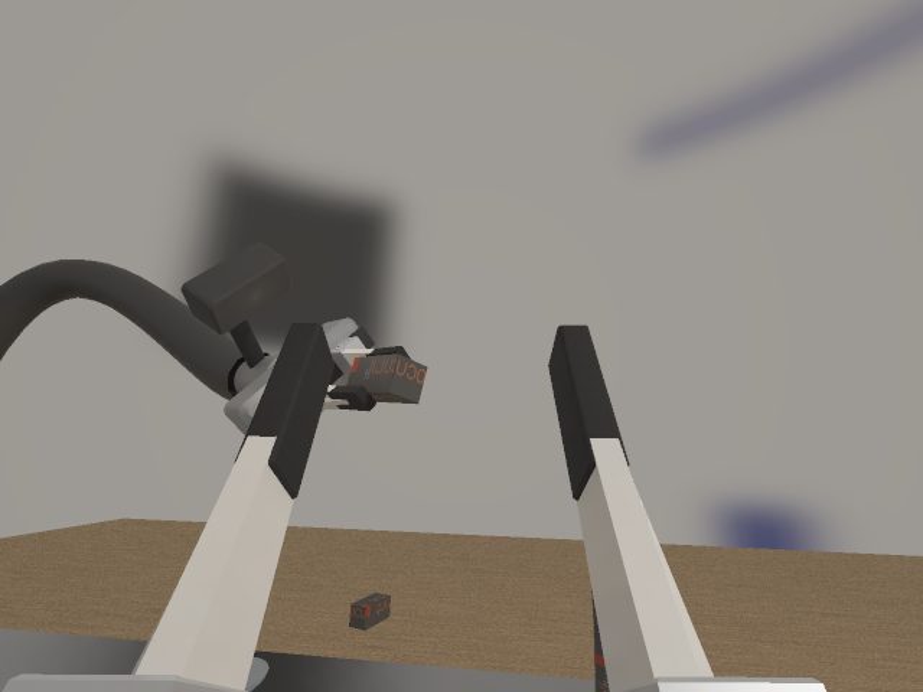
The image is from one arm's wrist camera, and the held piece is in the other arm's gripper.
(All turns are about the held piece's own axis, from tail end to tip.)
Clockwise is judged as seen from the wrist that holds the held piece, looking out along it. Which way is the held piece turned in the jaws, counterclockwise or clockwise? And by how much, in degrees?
31 degrees clockwise

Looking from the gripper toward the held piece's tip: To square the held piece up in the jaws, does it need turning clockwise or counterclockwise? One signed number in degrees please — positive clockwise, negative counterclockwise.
-31
